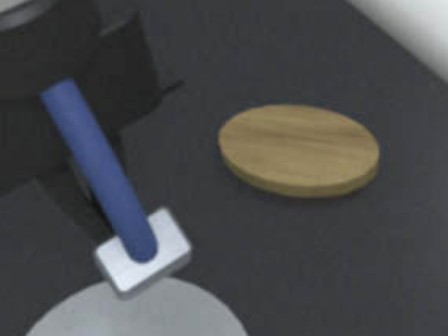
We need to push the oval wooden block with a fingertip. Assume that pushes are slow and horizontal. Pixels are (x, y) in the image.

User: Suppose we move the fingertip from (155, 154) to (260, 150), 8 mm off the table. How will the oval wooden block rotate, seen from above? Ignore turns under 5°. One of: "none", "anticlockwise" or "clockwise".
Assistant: none
